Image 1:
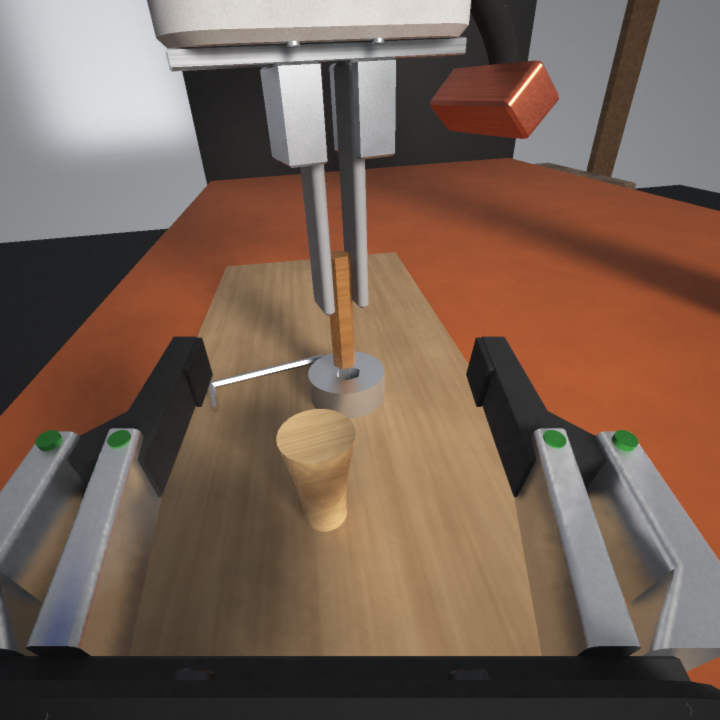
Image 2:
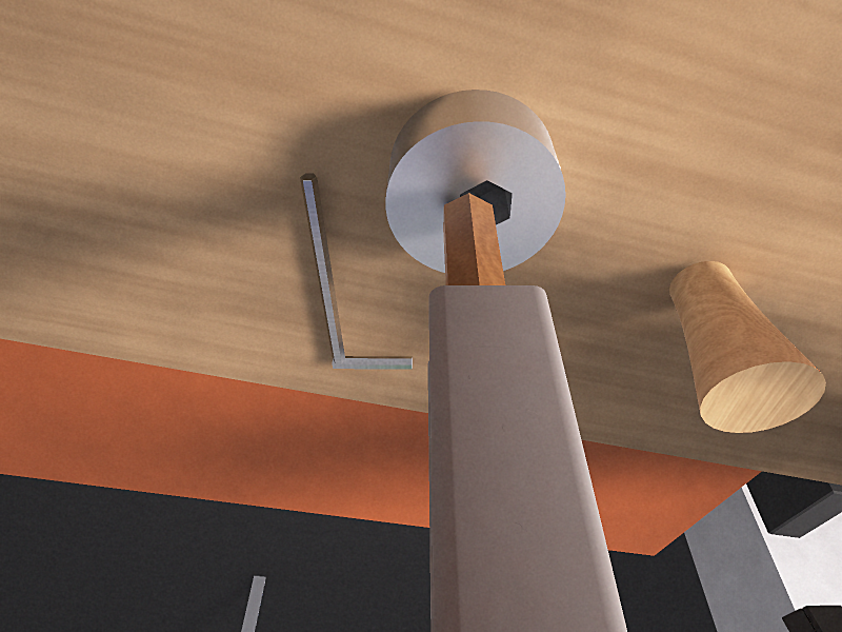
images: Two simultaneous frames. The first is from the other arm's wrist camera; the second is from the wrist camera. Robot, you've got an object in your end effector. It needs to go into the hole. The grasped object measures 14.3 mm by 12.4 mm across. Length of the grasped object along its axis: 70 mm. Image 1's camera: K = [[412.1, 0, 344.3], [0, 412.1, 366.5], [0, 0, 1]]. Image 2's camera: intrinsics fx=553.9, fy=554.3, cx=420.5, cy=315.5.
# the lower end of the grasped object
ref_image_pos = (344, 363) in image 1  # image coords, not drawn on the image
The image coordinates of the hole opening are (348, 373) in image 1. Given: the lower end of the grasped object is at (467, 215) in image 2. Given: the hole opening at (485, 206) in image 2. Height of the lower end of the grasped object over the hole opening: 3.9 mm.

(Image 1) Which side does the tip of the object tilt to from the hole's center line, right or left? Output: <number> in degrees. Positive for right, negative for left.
0

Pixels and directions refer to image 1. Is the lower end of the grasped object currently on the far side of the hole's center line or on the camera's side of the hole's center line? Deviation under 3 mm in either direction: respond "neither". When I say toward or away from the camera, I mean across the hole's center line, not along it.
far side

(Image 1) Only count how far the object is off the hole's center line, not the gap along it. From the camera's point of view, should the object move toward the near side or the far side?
Toward the near side.

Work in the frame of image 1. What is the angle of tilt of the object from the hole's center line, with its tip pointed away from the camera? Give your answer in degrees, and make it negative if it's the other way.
1

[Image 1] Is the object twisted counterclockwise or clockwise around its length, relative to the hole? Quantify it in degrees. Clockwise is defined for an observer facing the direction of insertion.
clockwise, 2°

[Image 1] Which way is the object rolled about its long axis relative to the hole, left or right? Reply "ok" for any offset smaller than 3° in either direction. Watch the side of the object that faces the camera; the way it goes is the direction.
ok
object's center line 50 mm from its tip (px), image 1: (339, 289)
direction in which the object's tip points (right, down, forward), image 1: [0.06, 0.82, 0.56]
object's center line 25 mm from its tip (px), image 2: (473, 277)
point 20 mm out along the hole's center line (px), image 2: (491, 252)
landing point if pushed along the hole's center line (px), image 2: (466, 207)
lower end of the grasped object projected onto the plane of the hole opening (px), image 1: (345, 369)

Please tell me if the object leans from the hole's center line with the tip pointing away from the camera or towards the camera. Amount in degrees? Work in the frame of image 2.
towards, 1°
